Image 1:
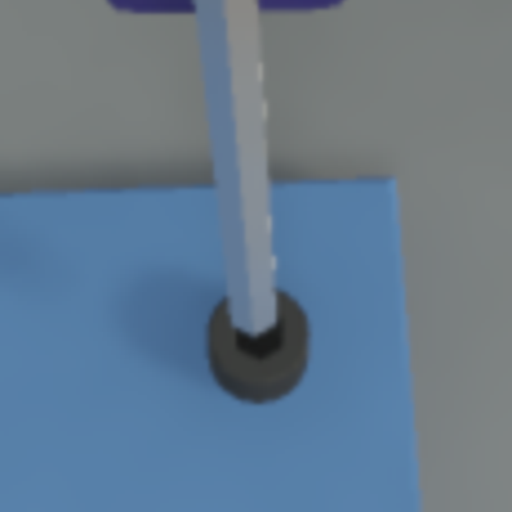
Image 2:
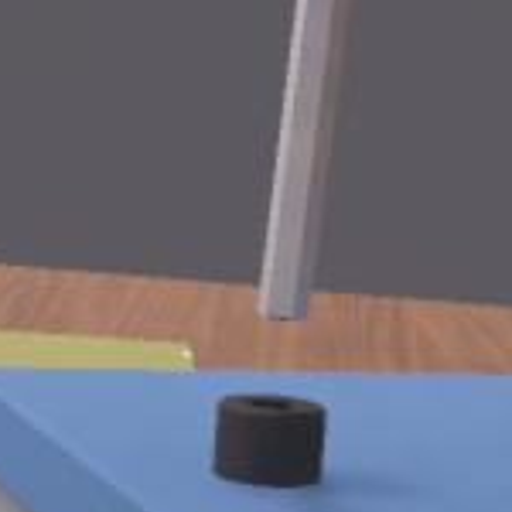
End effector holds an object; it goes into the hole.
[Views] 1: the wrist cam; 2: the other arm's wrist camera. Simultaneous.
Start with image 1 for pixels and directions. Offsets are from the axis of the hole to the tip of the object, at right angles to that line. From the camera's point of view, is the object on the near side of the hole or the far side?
The near side.
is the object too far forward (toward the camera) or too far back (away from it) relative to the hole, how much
too far forward, 0.7 mm
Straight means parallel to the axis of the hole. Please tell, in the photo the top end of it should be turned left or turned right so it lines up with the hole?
right
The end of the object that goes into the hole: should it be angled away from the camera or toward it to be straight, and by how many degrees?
Away from the camera, 2°
